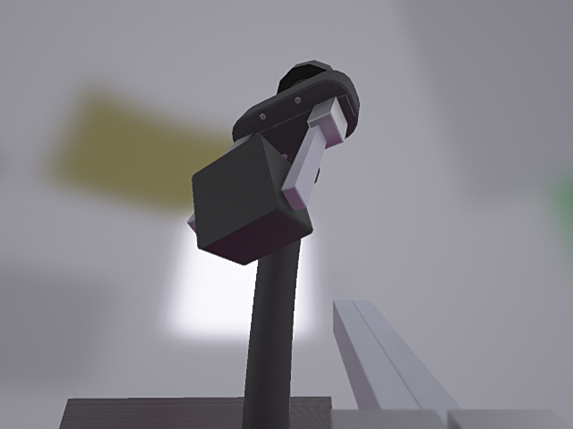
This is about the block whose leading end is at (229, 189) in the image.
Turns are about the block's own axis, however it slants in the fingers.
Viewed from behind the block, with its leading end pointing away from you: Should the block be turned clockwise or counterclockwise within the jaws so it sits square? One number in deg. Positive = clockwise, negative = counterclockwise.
-12
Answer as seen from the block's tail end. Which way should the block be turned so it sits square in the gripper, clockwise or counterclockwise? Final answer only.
Counterclockwise
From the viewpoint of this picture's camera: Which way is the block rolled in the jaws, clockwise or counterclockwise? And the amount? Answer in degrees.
Counterclockwise, 12°
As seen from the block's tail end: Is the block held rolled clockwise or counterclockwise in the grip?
Clockwise
